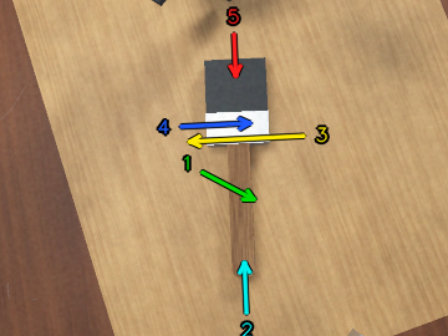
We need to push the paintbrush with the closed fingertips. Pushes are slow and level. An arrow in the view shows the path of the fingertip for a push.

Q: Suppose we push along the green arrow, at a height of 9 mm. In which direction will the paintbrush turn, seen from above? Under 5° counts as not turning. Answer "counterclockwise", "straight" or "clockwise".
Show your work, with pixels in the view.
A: The push goes from (202, 172) to (254, 199).
In the view, it goes mostly right.
The center of mass is at (238, 142).
The push's line passes below the center of mass.
Pushing right, below the center of mass, turns it counterclockwise.
Answer: counterclockwise
